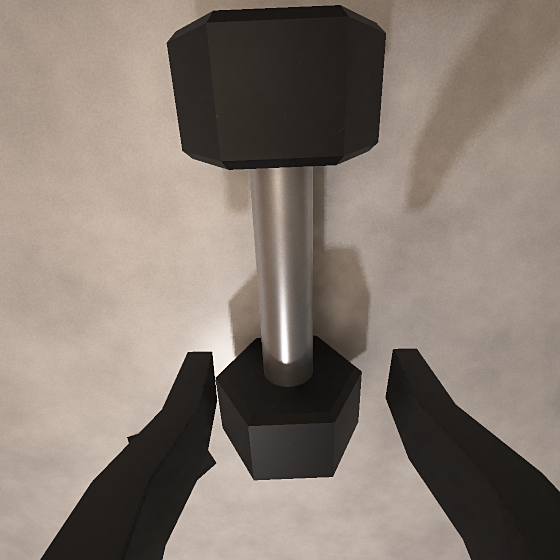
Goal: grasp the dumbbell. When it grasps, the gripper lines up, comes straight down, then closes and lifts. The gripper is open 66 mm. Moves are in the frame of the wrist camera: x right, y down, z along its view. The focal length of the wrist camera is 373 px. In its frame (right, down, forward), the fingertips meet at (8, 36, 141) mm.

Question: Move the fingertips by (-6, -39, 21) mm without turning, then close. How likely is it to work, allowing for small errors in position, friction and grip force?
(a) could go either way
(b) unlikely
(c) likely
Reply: a
